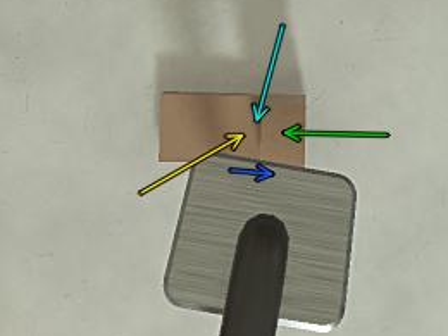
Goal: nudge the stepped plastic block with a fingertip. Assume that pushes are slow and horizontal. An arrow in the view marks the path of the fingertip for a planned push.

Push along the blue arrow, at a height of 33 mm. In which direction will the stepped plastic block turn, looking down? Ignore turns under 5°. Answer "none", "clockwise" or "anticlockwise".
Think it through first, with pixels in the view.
The push goes from (230, 170) to (271, 173).
In the view, it goes mostly right.
The center of mass is at (253, 130). Projected to the push's height, it's at (250, 138).
The push's line passes below the center of mass.
Pushing right, below the center of mass, turns it counterclockwise.
Answer: anticlockwise
